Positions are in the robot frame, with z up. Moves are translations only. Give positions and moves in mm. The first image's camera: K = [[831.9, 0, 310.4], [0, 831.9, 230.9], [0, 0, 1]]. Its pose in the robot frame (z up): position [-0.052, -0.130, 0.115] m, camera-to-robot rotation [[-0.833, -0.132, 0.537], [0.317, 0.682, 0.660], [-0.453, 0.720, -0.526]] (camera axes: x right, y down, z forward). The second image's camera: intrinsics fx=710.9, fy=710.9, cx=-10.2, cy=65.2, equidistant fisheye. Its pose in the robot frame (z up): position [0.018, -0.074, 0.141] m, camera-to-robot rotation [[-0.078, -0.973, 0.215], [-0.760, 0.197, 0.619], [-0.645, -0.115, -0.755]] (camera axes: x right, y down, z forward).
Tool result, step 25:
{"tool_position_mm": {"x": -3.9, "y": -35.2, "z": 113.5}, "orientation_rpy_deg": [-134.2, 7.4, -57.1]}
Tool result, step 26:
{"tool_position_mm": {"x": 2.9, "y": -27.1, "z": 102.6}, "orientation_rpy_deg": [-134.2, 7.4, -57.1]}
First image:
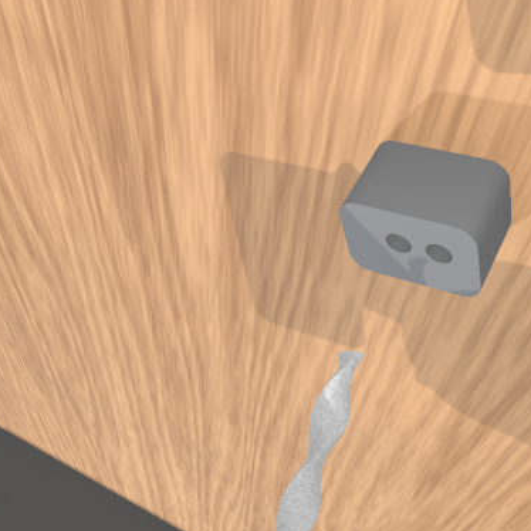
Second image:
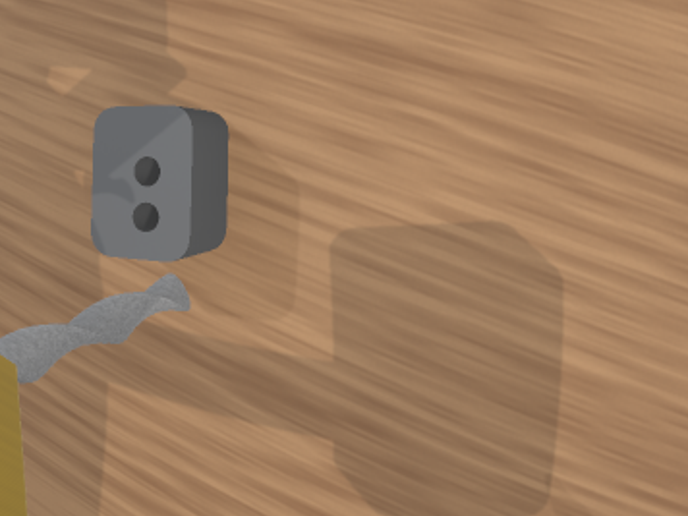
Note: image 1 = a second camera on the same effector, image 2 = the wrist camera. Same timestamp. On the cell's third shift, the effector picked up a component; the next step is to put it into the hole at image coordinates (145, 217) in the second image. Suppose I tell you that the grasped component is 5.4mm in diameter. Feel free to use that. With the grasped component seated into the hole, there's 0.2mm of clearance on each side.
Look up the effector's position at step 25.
{"x": -3.9, "y": -35.2, "z": 113.5}
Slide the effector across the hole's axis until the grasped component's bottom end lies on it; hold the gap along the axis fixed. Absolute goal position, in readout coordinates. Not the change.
{"x": 11.9, "y": -1.3, "z": 102.6}
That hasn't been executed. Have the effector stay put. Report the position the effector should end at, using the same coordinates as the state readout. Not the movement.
{"x": 2.9, "y": -27.1, "z": 102.6}
